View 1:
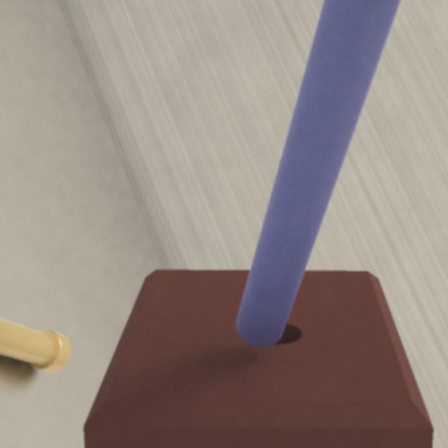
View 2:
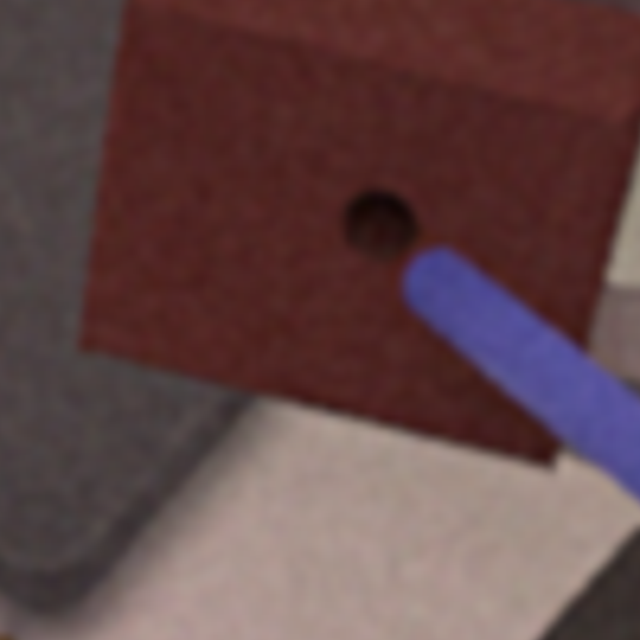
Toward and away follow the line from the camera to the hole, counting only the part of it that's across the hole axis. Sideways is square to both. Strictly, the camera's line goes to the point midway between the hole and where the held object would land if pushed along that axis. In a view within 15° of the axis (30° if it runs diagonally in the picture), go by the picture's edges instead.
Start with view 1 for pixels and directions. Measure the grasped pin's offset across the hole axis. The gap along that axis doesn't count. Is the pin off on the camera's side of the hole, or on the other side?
the camera's side

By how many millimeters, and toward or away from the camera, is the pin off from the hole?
5 mm toward the camera.

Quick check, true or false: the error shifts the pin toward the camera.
True

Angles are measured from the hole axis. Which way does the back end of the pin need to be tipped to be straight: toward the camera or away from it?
The back end needs to be tipped away from the camera.

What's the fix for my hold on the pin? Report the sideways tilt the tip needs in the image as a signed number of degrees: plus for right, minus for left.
10°

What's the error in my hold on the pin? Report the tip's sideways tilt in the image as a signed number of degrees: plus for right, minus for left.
-10°

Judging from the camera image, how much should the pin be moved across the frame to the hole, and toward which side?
2 mm toward the right

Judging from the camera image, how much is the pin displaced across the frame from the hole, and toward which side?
2 mm toward the left

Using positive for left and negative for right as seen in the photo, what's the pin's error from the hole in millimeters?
+2 mm
